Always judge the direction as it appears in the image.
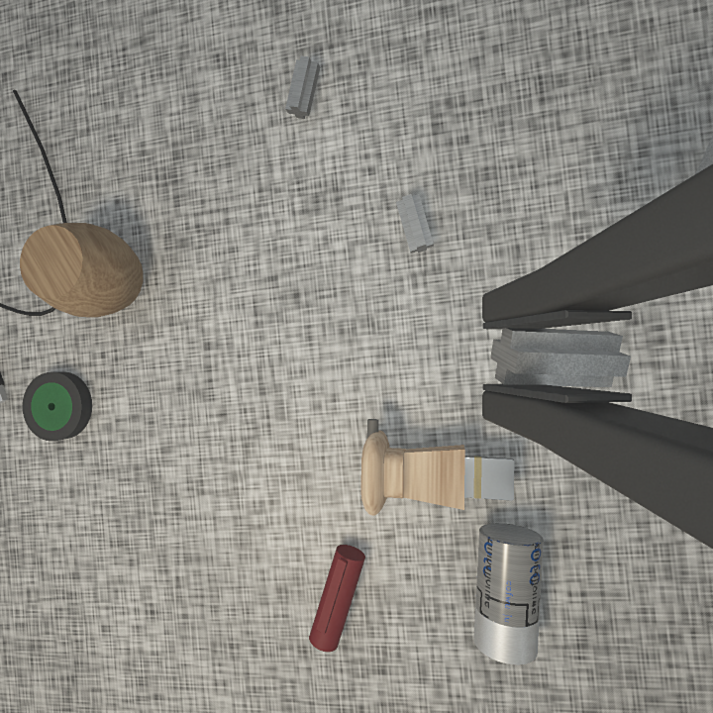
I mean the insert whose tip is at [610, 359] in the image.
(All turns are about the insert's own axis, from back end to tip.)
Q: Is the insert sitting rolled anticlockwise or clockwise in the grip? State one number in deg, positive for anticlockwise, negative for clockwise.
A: -15

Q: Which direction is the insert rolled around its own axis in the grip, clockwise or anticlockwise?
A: clockwise
